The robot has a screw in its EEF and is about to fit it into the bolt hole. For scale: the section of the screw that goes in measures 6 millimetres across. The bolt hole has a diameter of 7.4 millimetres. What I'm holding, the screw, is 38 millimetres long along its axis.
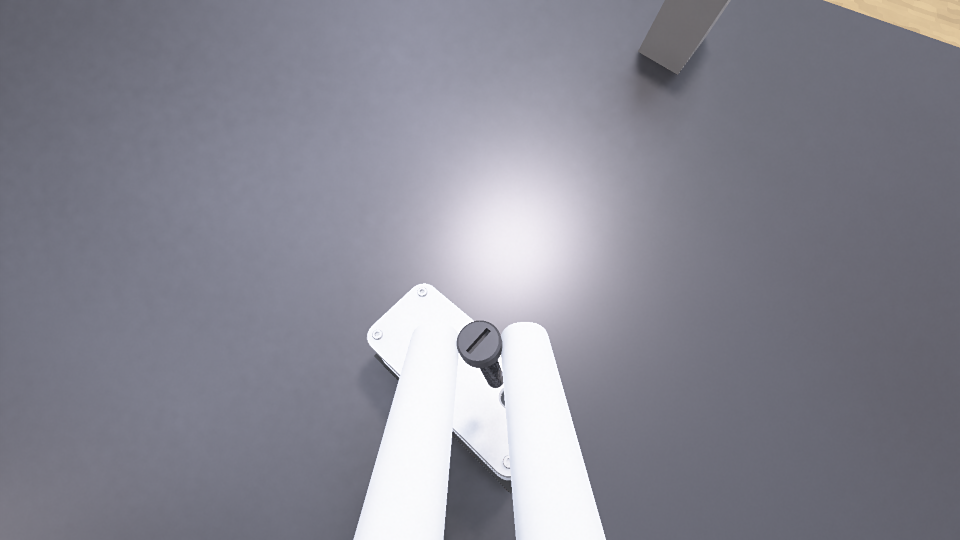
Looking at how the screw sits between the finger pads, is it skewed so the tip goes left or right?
right
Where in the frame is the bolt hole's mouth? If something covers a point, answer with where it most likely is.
[510, 397]
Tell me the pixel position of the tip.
[495, 379]
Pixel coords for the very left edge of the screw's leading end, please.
[487, 379]
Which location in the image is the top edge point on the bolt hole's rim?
[509, 387]
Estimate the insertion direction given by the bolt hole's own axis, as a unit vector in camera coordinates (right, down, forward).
[0.06, 0.49, 0.87]
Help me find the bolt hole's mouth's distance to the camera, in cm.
16.4 cm
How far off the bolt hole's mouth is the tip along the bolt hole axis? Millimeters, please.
Hard to tell when looking along the axis: about 10 to 28 mm. A side view would settle it.
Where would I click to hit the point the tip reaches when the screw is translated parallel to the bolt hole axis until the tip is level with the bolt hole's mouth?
[497, 396]
